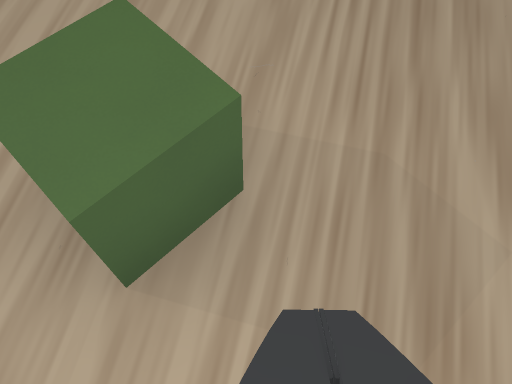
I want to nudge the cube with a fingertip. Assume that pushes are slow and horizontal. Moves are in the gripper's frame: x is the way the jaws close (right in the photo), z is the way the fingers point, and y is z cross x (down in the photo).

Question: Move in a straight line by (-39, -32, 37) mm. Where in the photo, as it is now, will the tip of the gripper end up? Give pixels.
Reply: (173, 154)

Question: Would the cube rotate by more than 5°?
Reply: Yes

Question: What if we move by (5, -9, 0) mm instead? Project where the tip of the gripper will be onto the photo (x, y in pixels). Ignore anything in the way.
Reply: (339, 297)

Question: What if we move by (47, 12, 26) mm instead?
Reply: (457, 309)

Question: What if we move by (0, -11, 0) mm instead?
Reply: (319, 292)

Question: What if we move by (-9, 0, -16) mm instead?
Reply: (283, 382)
